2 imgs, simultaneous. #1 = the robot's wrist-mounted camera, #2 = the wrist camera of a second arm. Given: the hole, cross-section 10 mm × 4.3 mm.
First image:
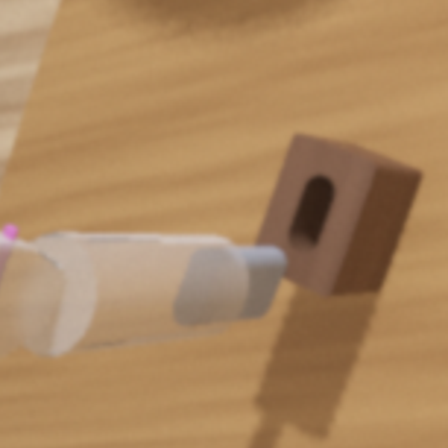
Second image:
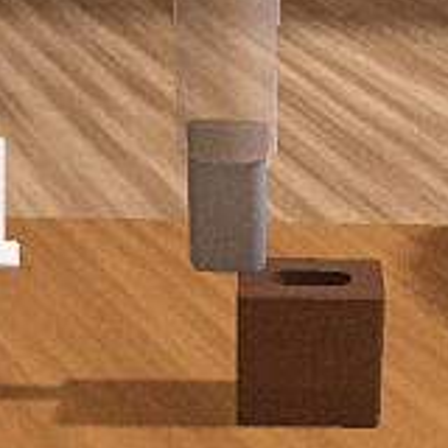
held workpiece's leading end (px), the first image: (267, 283)
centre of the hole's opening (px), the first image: (311, 214)
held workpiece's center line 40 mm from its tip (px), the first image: (82, 293)
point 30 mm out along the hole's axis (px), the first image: (190, 206)
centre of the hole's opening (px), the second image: (311, 278)
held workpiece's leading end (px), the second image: (227, 267)
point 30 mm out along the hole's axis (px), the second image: (316, 35)
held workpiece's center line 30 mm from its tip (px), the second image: (226, 24)
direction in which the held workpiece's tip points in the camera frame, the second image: [-0.05, 0.89, 0.46]
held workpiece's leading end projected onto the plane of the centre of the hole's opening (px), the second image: (227, 268)
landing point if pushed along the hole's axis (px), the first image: (268, 283)
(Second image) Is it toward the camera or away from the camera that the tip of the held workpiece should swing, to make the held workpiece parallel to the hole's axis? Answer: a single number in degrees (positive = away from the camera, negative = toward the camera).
0
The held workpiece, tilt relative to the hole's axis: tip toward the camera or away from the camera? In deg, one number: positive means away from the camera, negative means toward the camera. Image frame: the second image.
0
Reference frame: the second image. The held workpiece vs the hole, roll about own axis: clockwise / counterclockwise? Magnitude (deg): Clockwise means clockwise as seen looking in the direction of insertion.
clockwise, 2 degrees
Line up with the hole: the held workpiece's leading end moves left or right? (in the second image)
right
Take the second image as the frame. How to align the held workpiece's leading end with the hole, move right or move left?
right
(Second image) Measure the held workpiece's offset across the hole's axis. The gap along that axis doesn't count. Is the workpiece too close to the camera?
No.
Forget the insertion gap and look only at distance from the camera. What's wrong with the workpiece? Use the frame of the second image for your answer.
Too far from the camera.
